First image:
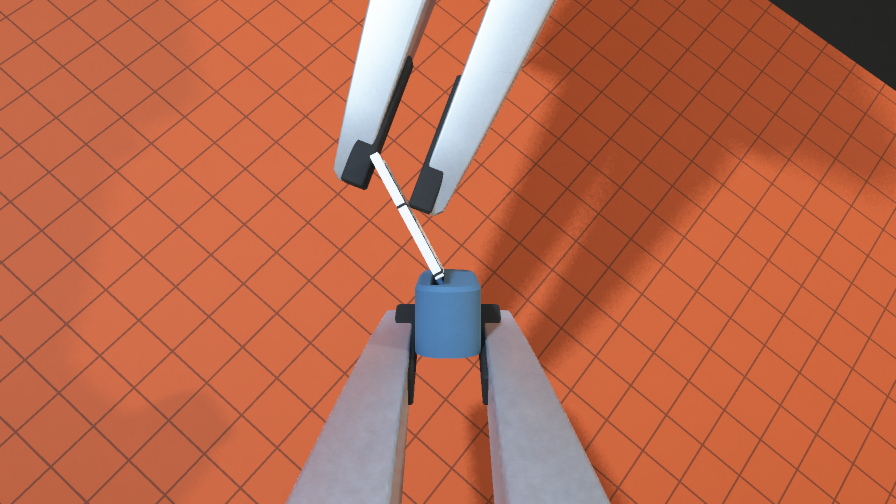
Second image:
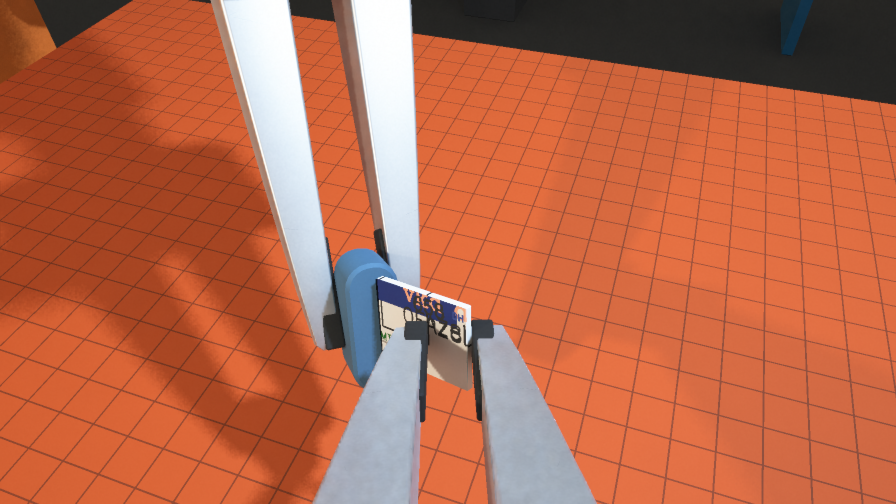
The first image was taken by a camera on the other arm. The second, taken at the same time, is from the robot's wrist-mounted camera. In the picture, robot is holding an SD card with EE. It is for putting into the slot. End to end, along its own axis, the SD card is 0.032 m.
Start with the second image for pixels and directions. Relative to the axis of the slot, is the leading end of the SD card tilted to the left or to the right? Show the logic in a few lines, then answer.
Leading end at [382, 315]
30 mm back along its center line: [463, 347]
If it were straight, that would be at [415, 360]
The difference has a component of 53.7 px to the right
At about 3.78 px/mm, that's 53.7 / 3.78 = 14.2 mm
Its rear end leans asin(14.2 / 30) = 28° that way, so its leading end points to the left
Final answer: left
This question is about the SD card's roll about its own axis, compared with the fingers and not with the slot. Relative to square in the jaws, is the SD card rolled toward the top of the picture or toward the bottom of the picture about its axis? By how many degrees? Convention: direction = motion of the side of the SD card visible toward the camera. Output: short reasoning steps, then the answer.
Across its leading end, its midline runs from [379, 277] to [385, 352]
Square in the fingers, that would run from [379, 276] to [384, 352]
So it's rolled about 1° toward the bottom of the picture
Final answer: 1° down
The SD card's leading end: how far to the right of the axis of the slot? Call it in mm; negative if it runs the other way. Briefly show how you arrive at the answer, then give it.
Leading end at [382, 315], slot at [384, 319]
Gap along the axis ≈ 1.1 mm
Pushed straight in, it lands at [381, 314]
Its miss has a component of 2.9 px to the left
Scale that way ≈ 3.39 px/mm
Offset = 2.9 / 3.39 = 0.9 mm
Final answer: -0.9
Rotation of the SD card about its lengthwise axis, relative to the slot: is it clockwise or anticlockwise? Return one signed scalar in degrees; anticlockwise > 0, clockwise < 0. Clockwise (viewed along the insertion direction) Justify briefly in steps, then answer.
Across its leading end, its midline runs from [379, 277] to [385, 352]
Matched to the slot, that would run from [379, 276] to [384, 352]
So it's rolled about 1° anticlockwise
Final answer: 1
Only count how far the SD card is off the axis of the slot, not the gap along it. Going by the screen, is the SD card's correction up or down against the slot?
The correction is down on the screen.
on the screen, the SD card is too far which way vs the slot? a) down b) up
b
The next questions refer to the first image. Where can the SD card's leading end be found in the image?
[440, 274]
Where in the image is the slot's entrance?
[437, 278]
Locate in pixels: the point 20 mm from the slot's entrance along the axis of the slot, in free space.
[437, 197]
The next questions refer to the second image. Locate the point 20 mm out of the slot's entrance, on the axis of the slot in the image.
[405, 347]
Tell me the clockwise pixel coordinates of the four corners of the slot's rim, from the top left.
[375, 279], [386, 277], [393, 357], [382, 359]
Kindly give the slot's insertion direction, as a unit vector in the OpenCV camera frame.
[-0.36, -0.28, 0.89]
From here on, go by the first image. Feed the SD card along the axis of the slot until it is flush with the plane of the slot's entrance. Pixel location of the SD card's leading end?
[440, 279]
